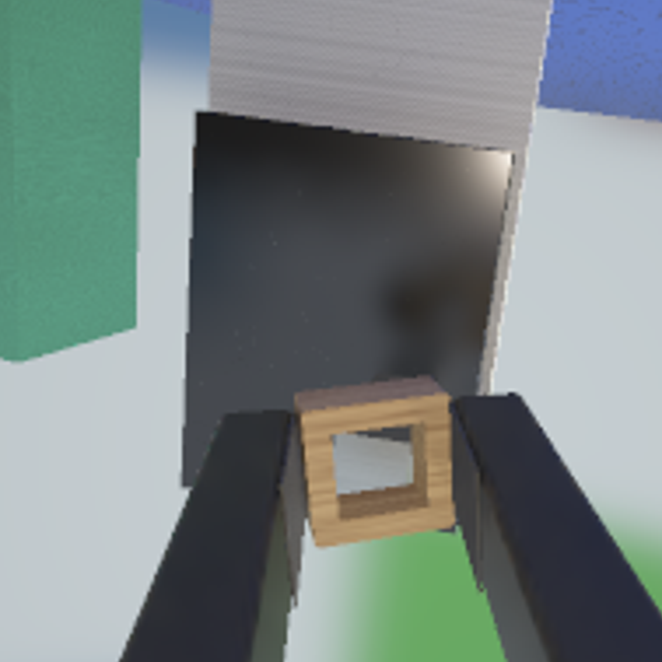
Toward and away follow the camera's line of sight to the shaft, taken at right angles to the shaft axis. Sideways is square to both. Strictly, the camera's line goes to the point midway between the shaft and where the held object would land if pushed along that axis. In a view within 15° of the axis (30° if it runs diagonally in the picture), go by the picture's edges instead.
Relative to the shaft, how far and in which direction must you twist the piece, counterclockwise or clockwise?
Twist it 10° clockwise.
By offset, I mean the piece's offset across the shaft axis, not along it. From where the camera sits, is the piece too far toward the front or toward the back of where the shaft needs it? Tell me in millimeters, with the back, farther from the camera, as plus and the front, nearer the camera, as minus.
-12.7 mm
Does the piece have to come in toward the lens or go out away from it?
out
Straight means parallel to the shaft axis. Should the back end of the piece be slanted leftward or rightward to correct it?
It should be slanted leftward.
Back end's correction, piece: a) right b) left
b
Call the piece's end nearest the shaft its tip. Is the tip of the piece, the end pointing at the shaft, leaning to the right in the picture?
No
